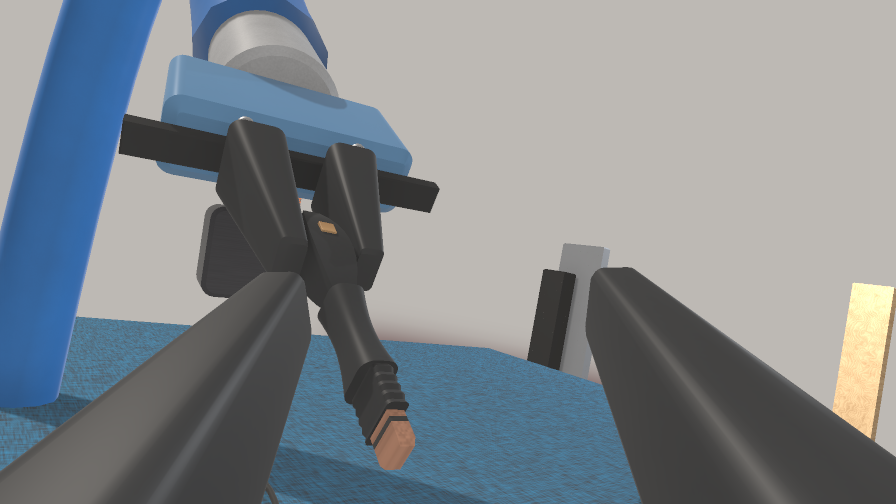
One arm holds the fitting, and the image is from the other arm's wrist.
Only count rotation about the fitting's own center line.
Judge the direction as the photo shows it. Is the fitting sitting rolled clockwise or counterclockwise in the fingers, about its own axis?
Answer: clockwise
